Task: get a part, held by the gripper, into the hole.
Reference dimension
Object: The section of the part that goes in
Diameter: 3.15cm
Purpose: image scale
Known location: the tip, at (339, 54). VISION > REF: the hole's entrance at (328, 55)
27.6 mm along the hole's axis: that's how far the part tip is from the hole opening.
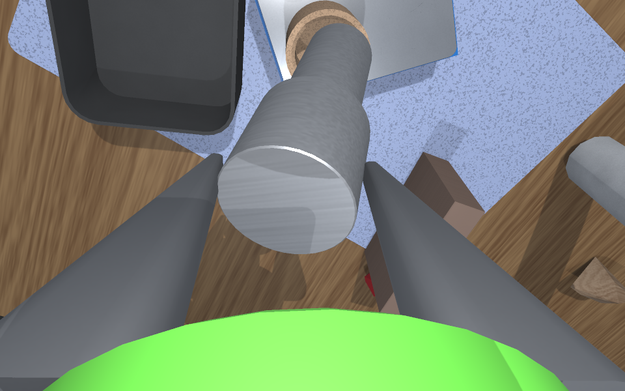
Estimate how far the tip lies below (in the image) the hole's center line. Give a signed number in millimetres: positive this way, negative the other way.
-6.6
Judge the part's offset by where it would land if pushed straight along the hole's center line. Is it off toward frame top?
Yes
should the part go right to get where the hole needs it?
no
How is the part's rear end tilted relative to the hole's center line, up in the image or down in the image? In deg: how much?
Down, 10°
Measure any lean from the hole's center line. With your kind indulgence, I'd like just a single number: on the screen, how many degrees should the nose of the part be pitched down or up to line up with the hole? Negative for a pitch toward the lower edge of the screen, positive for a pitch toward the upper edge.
-10°
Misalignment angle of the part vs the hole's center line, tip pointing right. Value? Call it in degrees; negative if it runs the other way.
14
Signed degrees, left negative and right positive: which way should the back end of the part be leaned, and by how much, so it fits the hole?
+14°
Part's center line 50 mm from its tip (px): (321, 104)
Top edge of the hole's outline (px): (328, 19)
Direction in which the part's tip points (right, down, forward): [0.19, -0.65, 0.74]
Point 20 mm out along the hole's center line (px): (331, 64)
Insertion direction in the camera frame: [-0.05, -0.52, 0.85]
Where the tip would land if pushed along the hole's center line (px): (334, 42)
